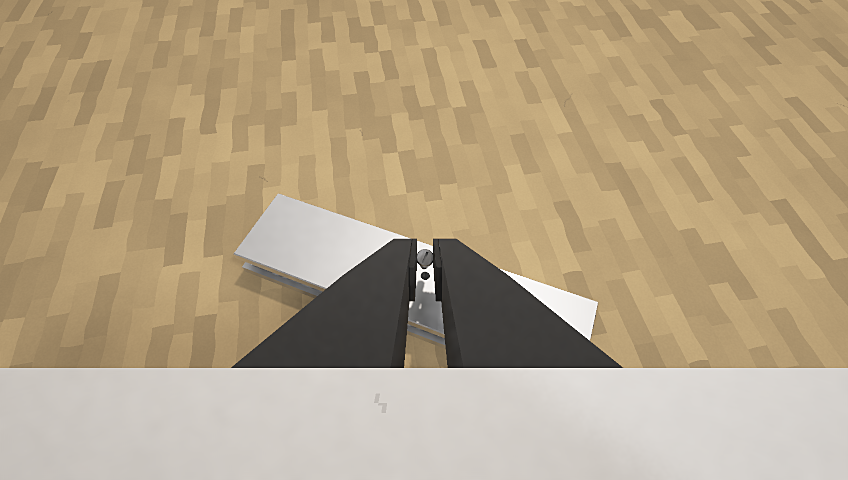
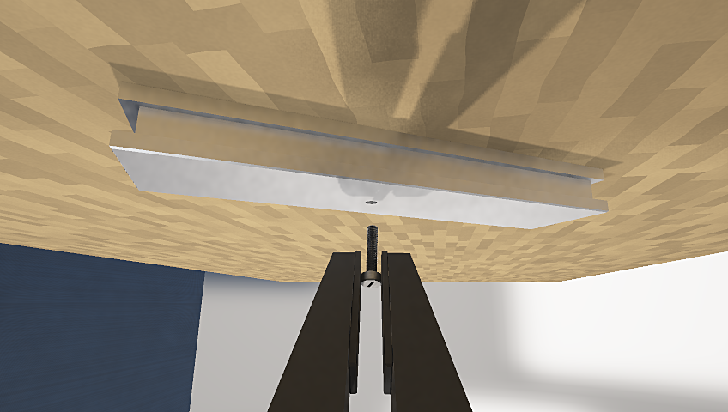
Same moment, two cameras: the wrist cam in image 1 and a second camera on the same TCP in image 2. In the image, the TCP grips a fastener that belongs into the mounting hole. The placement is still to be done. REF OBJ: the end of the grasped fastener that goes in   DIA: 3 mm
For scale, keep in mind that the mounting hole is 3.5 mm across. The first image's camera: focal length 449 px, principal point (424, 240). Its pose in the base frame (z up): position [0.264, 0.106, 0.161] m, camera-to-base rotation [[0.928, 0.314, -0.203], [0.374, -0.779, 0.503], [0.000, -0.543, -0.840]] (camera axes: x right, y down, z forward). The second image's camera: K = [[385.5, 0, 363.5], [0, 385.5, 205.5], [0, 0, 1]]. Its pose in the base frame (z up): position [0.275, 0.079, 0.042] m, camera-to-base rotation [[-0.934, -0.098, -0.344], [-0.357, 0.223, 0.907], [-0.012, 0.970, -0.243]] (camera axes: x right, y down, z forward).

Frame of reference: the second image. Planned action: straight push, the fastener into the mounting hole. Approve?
No. Tilt the fastener's rear end 21 degrees further from the camera, pivoting on its tip. Then slide it straight in.
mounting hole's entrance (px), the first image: (425, 275)
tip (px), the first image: (424, 265)
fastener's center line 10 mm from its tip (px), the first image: (424, 261)
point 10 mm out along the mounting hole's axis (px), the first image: (425, 262)
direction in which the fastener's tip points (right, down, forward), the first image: [-0.02, 0.20, 0.98]
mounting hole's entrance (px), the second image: (371, 202)
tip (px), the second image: (372, 227)
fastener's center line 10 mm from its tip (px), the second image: (371, 259)
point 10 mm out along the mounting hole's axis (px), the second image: (371, 236)
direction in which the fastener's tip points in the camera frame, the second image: [0.04, -0.82, 0.58]
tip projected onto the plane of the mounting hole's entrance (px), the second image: (372, 202)
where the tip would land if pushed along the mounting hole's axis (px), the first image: (424, 275)
